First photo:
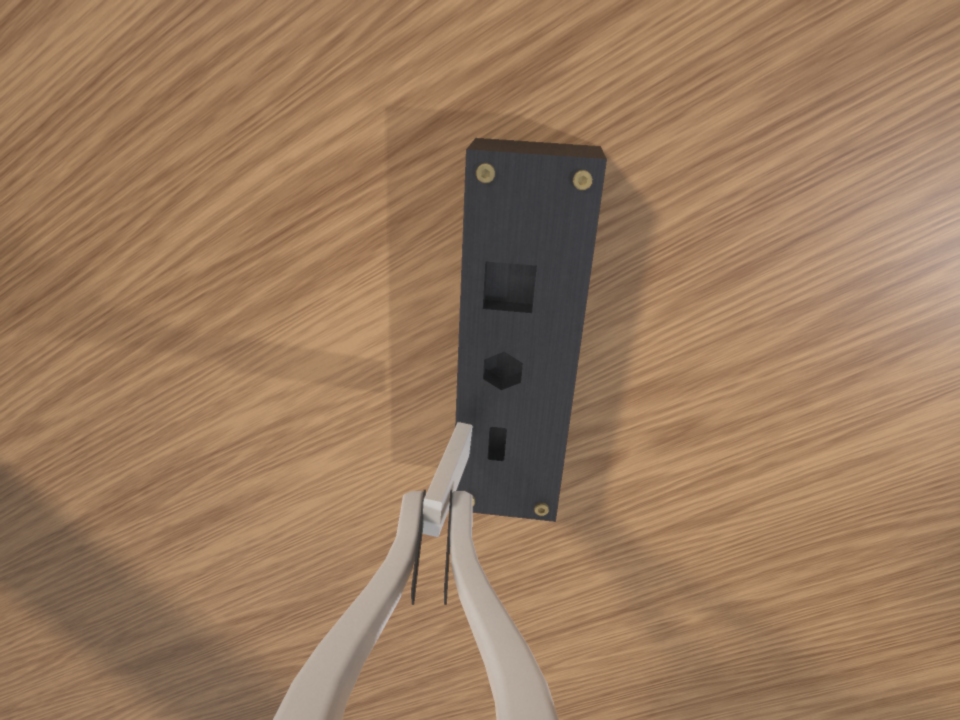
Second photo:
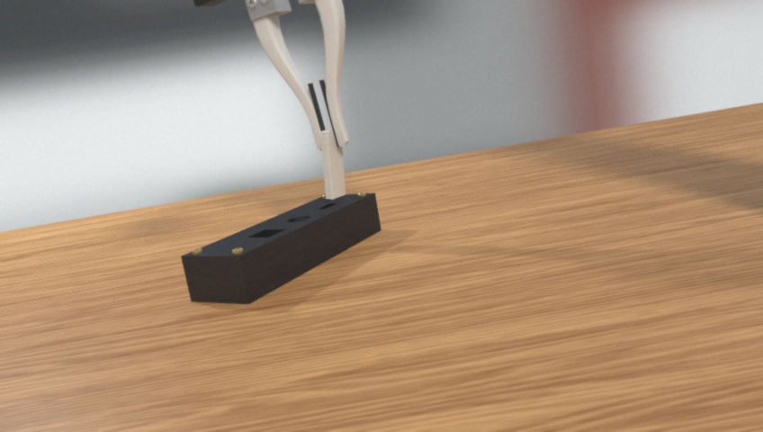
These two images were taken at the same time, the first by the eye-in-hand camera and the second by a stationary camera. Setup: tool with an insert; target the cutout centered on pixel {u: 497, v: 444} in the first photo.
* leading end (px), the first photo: (463, 439)
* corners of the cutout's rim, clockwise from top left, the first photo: (489, 426), (507, 428), (504, 461), (487, 459)
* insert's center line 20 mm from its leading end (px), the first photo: (447, 479)
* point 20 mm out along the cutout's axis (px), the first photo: (491, 483)
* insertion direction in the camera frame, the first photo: [0.10, -0.45, 0.88]
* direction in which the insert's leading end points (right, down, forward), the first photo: [0.21, -0.46, 0.86]
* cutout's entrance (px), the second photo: (327, 206)
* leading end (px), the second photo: (335, 196)
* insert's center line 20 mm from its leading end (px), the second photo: (333, 160)
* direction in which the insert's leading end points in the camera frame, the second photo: [0.06, 0.97, 0.24]
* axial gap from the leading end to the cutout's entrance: 6.3 mm
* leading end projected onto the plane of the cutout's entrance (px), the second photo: (337, 207)
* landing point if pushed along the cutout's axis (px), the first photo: (465, 428)
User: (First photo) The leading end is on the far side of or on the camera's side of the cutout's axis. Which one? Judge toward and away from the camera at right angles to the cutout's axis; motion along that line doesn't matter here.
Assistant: camera's side
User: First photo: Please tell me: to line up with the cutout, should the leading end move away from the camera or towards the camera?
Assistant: away
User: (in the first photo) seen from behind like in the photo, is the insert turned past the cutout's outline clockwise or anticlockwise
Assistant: clockwise
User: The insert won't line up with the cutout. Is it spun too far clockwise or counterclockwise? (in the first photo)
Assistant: It's spun 3° too far clockwise.
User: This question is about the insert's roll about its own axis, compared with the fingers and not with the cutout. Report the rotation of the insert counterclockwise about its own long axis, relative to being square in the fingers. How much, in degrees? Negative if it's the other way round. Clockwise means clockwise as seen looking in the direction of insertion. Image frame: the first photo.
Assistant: -6
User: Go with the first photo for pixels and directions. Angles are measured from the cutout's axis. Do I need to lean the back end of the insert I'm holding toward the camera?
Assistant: Yes.
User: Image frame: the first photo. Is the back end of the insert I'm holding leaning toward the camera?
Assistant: No.
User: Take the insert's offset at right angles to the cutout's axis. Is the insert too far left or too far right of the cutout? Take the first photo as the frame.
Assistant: left
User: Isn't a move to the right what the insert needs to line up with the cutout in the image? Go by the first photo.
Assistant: Yes
